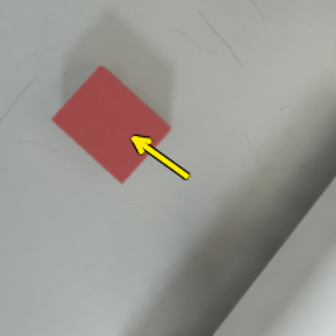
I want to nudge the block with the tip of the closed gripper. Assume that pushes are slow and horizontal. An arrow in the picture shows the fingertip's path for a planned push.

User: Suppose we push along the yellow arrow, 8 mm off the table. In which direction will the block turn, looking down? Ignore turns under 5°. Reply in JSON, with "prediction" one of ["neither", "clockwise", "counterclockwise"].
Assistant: {"prediction": "neither"}
